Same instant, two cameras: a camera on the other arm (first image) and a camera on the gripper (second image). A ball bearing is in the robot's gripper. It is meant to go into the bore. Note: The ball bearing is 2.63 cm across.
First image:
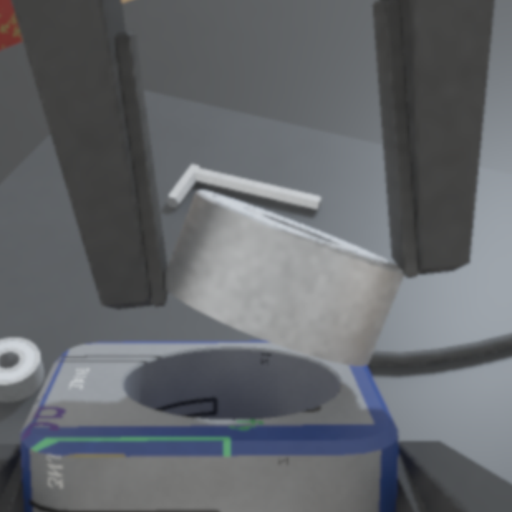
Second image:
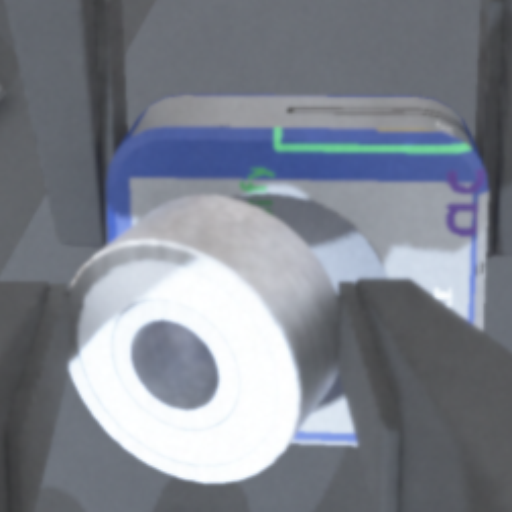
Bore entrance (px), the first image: (231, 379)
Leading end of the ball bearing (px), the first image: (265, 320)
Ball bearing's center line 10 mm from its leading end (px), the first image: (295, 242)
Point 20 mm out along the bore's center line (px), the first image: (231, 220)
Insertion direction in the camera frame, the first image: [0.00, 0.97, 0.23]
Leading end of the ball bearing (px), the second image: (227, 310)
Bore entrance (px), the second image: (269, 308)
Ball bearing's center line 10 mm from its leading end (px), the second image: (182, 357)
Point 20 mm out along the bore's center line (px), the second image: (257, 394)
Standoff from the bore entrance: 8.5 mm
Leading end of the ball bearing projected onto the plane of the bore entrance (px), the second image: (234, 279)
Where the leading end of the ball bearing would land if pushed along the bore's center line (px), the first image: (264, 388)

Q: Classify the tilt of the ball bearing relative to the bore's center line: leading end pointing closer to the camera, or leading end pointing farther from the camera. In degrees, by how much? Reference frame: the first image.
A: Closer, 6°

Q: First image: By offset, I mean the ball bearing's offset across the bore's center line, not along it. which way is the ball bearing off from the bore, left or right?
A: right

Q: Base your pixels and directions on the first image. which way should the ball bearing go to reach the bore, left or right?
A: left

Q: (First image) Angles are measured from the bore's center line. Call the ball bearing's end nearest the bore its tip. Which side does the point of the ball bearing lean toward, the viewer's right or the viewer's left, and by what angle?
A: The viewer's left, 21°

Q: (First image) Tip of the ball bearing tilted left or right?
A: Left

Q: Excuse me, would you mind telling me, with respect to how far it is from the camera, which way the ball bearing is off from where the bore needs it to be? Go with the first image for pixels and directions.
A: Too near the camera

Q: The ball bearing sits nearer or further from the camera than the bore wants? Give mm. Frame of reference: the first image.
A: Nearer, 3.2 mm.
